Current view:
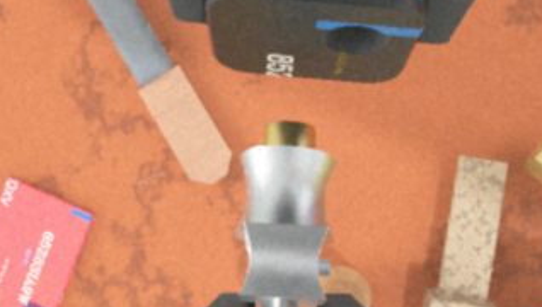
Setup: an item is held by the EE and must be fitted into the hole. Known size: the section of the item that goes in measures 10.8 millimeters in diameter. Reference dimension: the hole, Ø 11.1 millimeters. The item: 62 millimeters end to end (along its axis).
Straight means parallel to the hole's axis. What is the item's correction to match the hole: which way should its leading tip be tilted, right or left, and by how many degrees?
Right, 2 degrees
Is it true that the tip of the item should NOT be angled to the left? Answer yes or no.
yes
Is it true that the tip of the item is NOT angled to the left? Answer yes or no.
no
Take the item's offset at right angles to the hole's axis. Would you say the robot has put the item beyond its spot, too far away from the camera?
Yes
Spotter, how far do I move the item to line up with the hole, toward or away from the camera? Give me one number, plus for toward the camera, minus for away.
+23 mm
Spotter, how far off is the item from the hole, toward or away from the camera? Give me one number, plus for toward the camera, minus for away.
-23 mm
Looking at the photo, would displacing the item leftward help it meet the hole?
No
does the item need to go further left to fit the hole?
no
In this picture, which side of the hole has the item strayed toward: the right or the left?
It has strayed toward the left.
